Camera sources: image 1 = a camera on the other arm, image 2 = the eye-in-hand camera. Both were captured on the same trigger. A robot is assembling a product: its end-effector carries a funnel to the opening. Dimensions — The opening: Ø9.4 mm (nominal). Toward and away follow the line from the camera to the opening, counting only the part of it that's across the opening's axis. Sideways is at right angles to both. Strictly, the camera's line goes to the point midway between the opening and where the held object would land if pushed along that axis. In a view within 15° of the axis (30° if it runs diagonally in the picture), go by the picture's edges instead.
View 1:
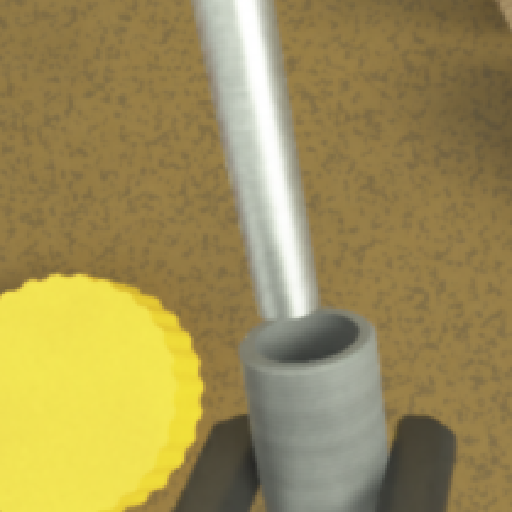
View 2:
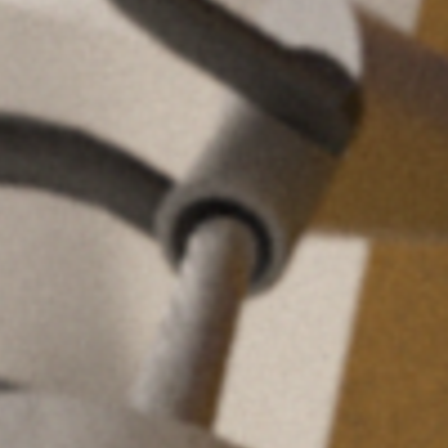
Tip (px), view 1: [289, 308]
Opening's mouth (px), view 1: [307, 336]
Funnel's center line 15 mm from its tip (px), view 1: [259, 146]
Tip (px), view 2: [224, 247]
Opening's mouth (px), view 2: [222, 244]
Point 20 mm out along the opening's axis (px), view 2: [153, 359]
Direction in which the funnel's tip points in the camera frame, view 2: [0.02, -0.53, 0.85]
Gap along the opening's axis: 2.7 mm
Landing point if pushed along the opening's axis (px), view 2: [232, 233]
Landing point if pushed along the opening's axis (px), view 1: [293, 334]

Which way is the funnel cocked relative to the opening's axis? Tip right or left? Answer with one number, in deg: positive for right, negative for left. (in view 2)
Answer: -6

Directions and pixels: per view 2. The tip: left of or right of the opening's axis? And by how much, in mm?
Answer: 0.3 mm right

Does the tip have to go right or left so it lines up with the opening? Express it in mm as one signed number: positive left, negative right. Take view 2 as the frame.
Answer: 0.3

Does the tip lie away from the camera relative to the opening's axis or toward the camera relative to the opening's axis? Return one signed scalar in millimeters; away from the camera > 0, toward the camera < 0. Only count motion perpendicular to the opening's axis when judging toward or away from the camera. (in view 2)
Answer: -1.5

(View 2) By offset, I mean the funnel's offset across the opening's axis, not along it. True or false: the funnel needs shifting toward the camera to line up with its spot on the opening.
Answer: False

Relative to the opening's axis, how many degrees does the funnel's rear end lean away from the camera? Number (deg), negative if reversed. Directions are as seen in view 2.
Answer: -5
